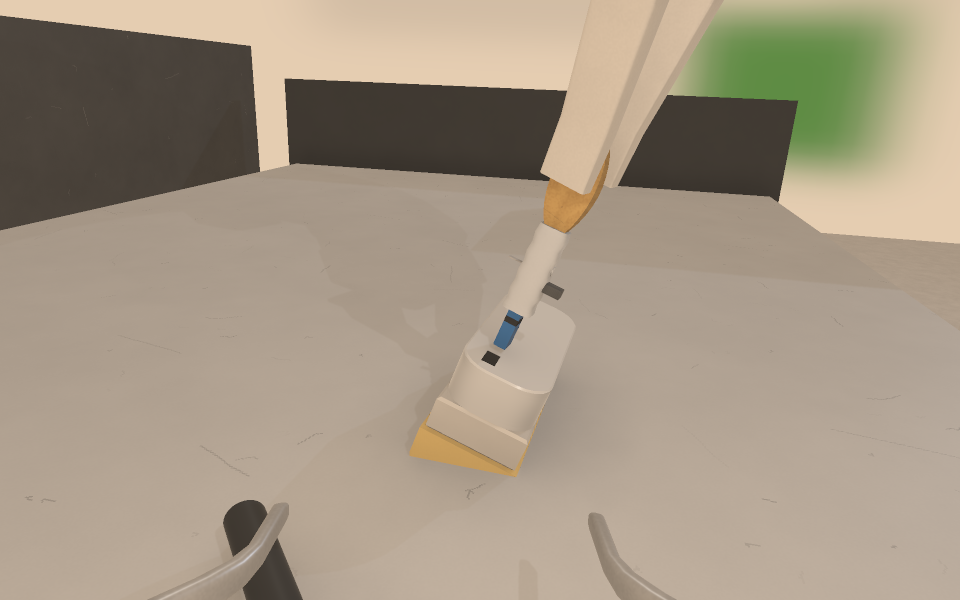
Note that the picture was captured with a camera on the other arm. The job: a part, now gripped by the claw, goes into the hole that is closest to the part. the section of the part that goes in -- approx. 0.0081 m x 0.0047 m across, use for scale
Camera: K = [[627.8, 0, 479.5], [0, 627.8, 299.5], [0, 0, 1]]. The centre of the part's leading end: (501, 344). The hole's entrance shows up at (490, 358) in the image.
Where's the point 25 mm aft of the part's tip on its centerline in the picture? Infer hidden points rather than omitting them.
(530, 282)

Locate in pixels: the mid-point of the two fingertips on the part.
(580, 179)

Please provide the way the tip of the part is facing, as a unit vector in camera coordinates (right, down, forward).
[-0.39, 0.88, 0.27]

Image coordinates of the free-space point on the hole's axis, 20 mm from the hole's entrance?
(513, 308)

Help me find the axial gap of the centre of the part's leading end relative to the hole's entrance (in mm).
1.7 mm

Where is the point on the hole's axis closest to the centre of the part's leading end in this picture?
(492, 354)

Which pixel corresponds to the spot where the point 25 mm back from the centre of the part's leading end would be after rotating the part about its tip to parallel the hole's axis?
(528, 283)

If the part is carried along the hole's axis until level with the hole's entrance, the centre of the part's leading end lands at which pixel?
(499, 348)

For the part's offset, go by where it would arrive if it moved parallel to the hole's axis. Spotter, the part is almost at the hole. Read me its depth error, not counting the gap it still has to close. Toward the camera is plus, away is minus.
-9.7 mm

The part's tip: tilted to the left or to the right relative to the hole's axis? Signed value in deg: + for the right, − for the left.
-1

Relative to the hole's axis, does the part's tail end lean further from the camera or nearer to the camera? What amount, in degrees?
Further, 7°

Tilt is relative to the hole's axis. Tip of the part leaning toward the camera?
Yes

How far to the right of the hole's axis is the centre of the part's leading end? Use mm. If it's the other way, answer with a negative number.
1.5

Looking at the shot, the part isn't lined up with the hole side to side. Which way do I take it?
Left

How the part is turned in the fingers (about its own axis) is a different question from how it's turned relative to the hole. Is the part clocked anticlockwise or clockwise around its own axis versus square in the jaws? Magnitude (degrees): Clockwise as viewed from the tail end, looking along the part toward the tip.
Anticlockwise, 12°

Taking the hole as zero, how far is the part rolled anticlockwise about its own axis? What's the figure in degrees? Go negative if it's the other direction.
-4

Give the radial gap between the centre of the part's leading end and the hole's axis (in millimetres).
9.8 mm
